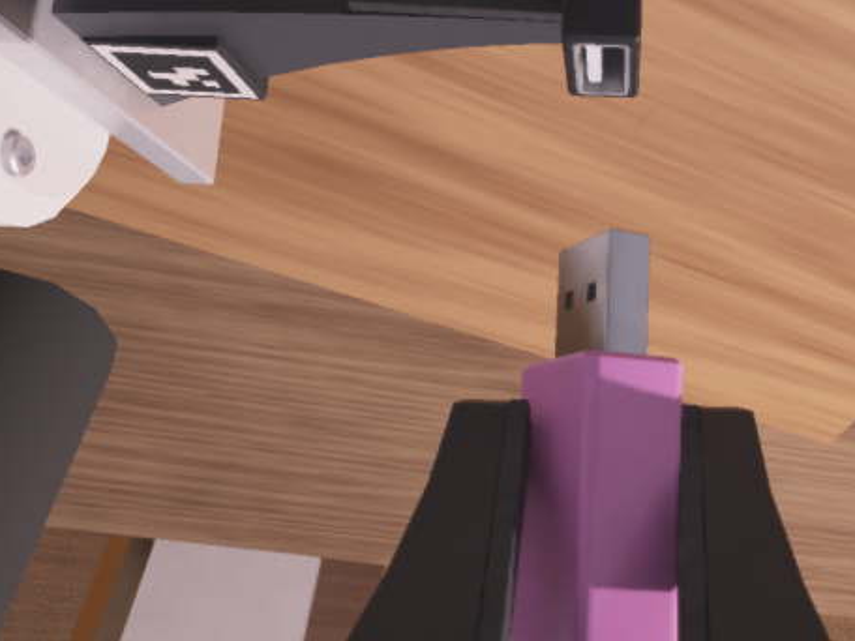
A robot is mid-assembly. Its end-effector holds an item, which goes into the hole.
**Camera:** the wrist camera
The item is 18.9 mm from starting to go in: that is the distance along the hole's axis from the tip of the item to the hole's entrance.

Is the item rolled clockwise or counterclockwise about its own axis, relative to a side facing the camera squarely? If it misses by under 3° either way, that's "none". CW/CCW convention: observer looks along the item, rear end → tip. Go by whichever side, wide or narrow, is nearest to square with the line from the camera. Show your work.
Across its tip, its midline runs from (582, 239) to (623, 245)
Square to the camera, that would run from (580, 241) to (625, 243)
So it's rolled about 25° clockwise
Answer: clockwise

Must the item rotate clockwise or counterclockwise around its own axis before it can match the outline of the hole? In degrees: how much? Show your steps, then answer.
Across its tip, its midline runs from (582, 239) to (623, 245)
Matched to the hole, that would run from (580, 241) to (625, 243)
So it's rolled about 27° clockwise
Answer: counterclockwise, 27°

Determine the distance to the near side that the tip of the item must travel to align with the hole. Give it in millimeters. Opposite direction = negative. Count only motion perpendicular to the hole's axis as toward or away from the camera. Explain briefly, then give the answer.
Tip at (603, 242), hole at (602, 70)
Gap along the axis ≈ 18.9 mm
Pushed straight in, it lands at (609, 64)
Its miss has a component of 7.1 px to the near side
Scale that way ≈ 3.87 px/mm
Offset = 7.1 / 3.87 = 1.8 mm
Answer: -1.8

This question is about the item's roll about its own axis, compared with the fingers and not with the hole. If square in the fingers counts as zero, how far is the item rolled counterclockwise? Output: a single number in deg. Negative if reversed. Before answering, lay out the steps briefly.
Across its tip, its midline runs from (582, 239) to (623, 245)
Square in the fingers, that would run from (580, 241) to (625, 243)
So it's rolled about 27° clockwise
Answer: -27

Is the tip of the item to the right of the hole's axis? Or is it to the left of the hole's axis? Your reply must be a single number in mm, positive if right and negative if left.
0.7
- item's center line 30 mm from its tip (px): (591, 553)
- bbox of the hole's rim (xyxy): [577, 45, 625, 93]
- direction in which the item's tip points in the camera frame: [0.03, -0.98, 0.19]
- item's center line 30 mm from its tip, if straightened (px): (591, 553)
